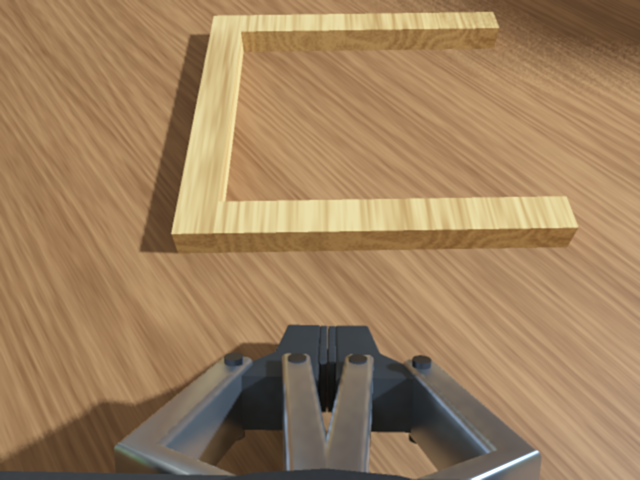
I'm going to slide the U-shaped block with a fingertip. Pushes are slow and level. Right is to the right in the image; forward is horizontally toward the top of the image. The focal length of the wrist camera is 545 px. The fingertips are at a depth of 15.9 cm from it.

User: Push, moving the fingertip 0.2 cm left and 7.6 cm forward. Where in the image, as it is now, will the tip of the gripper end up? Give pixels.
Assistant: (320, 164)

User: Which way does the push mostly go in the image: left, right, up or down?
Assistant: up

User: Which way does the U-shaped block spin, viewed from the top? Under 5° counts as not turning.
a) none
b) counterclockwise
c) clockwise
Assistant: a
